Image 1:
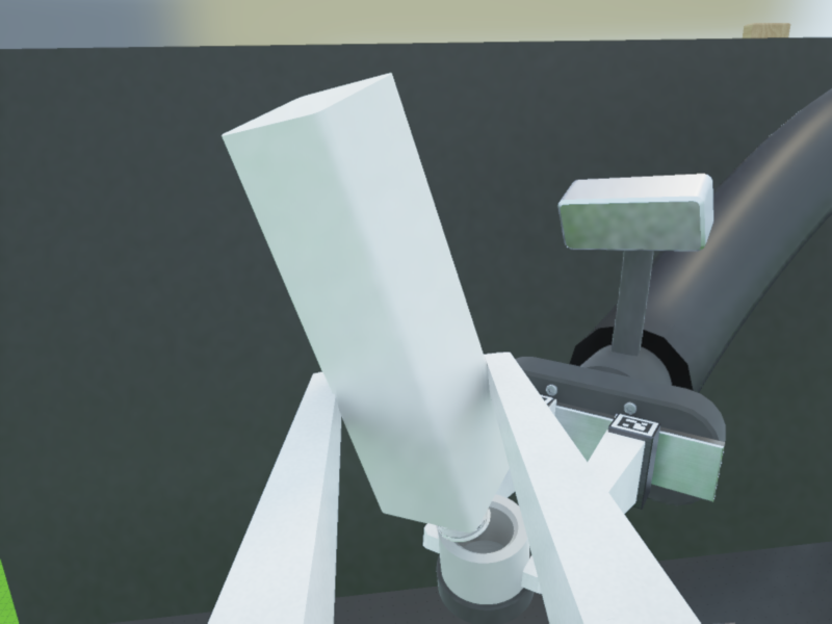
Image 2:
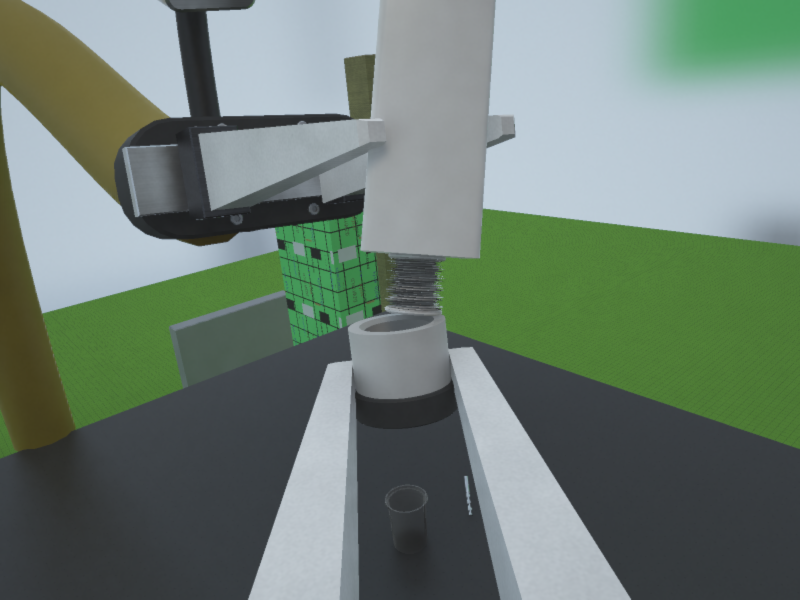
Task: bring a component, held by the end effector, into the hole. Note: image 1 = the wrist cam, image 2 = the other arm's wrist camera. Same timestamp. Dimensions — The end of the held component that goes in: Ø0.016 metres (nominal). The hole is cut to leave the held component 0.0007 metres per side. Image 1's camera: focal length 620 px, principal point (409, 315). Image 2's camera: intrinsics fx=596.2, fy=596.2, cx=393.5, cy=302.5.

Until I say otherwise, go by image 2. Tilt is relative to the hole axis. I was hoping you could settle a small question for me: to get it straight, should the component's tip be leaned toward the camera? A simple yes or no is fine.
No
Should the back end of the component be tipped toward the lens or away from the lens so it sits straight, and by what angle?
Toward the lens, 6°
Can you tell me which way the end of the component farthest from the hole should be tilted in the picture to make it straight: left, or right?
Left
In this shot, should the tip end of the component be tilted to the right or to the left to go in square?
It should be tilted to the right.
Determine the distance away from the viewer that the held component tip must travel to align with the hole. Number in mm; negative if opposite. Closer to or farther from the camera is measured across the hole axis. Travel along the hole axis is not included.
-2.2
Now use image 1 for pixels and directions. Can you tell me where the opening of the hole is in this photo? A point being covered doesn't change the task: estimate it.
(482, 525)
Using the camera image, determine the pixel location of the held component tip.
(463, 521)
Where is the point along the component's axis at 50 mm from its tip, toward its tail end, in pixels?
(411, 380)
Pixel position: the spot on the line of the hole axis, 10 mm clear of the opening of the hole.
(481, 499)
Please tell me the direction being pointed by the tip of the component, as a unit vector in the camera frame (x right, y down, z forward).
[0.30, 0.84, 0.44]
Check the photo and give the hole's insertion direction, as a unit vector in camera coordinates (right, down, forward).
[0.09, 0.88, 0.46]
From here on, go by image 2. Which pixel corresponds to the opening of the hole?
(396, 322)
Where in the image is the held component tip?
(413, 312)
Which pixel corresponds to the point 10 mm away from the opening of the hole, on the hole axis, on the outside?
(392, 285)
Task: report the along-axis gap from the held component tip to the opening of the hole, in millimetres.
1.7 mm
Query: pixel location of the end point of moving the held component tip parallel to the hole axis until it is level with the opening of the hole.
(413, 318)
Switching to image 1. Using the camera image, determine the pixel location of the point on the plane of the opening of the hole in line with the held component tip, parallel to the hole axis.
(464, 525)
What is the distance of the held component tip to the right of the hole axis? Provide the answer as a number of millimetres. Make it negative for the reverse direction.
-5.2
